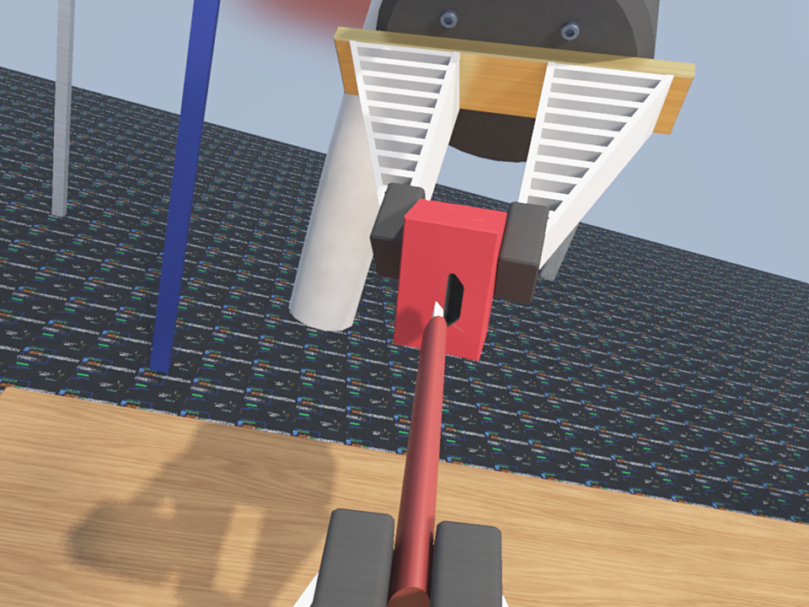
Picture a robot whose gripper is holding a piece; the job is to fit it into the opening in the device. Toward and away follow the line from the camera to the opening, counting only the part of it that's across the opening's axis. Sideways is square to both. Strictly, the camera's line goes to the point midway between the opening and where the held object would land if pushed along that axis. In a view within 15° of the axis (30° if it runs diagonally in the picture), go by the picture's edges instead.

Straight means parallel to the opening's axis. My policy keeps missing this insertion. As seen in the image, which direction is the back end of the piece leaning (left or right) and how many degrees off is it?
Right, 13 degrees

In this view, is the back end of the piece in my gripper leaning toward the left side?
No

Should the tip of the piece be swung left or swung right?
It should be swung right.

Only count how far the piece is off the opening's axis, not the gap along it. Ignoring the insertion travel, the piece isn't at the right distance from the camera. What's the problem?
It's too far from the camera.

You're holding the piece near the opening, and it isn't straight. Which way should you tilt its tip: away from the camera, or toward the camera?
away

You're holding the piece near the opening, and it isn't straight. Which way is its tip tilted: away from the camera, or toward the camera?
toward

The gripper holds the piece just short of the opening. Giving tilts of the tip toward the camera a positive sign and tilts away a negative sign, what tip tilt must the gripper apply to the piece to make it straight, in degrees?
-13°

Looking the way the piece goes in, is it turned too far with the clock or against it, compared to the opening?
With it

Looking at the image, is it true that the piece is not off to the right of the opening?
Yes
